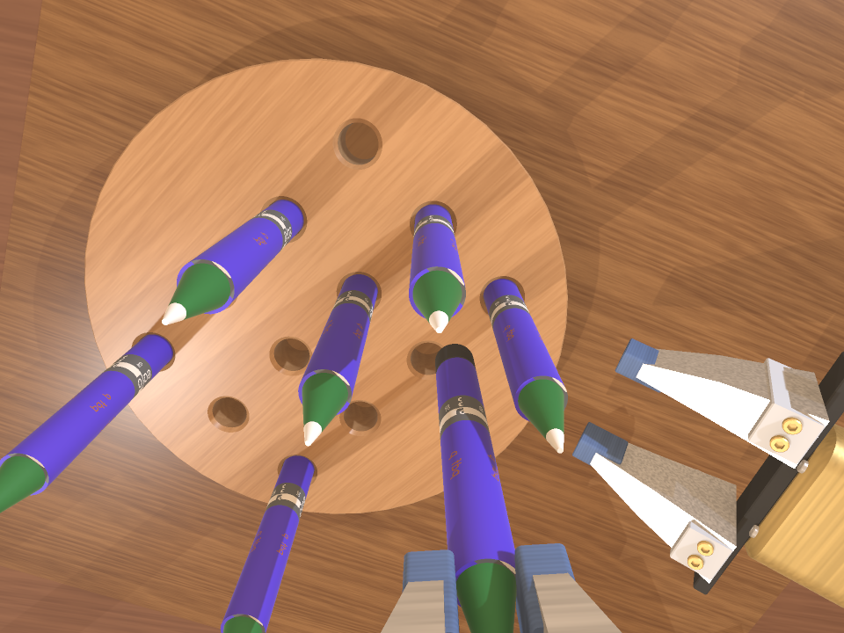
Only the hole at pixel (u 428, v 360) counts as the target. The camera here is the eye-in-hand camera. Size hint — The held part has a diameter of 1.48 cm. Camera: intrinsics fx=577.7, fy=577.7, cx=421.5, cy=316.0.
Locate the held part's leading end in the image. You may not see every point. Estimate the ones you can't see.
[454, 360]

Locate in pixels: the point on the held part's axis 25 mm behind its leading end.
[458, 391]

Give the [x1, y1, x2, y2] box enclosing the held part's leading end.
[437, 345, 470, 375]

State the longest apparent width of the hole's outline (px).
36

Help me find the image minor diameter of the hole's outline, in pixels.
32

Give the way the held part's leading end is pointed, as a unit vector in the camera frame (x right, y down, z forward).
[-0.01, -0.35, 0.94]

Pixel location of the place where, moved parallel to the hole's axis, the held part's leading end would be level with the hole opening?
[451, 334]

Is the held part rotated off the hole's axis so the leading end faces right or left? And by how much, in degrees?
1 deg left

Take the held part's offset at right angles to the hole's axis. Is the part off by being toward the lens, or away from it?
Toward the lens, 11.8 mm.

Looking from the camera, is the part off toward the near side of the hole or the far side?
Near side
